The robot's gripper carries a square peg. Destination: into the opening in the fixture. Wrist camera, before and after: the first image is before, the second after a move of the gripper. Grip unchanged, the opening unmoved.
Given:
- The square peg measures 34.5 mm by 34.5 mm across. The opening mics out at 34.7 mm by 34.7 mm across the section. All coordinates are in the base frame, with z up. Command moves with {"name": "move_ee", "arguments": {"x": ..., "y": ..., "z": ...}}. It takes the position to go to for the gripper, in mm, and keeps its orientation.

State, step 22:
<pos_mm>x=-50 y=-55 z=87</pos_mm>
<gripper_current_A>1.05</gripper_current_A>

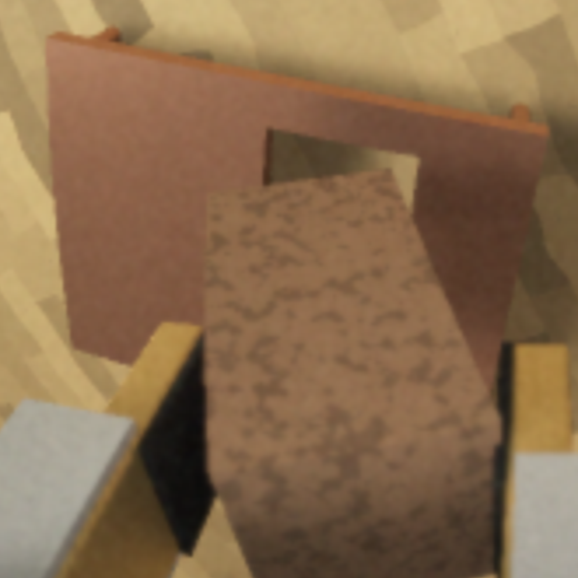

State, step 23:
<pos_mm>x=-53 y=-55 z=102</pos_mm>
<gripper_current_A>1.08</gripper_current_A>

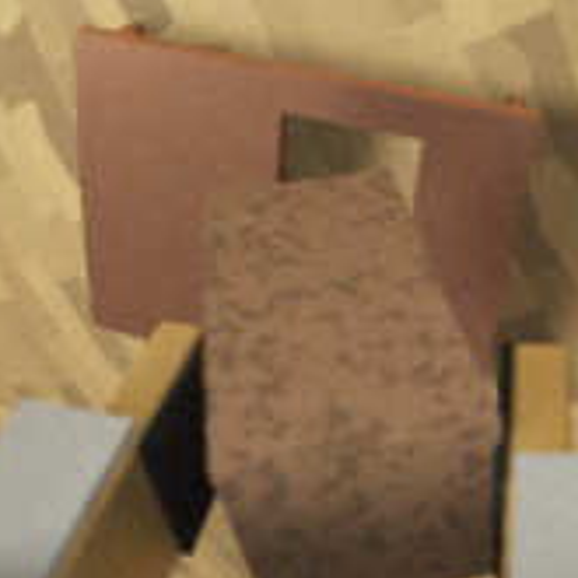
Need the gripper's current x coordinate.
-53 mm

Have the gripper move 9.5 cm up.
{"name": "move_ee", "arguments": {"x": -53, "y": -55, "z": 197}}

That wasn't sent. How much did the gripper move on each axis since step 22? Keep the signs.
x=-3 y=0 z=15
